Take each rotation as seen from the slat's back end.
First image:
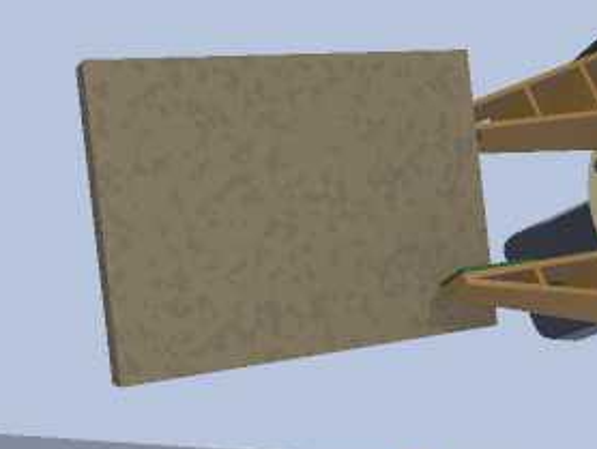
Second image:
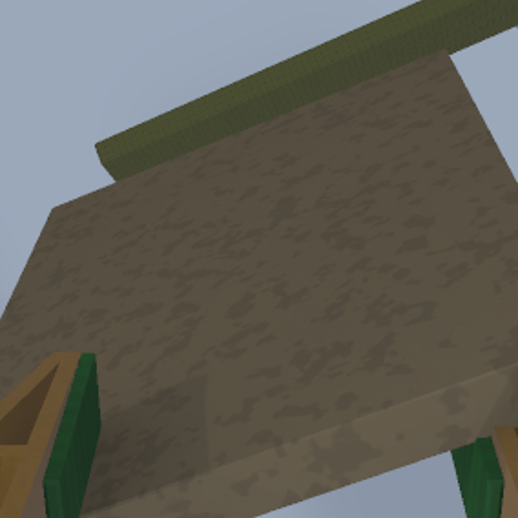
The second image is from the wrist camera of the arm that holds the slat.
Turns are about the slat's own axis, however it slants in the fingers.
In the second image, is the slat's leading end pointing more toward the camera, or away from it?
away
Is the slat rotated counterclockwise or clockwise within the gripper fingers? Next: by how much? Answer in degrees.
counterclockwise, 23 degrees
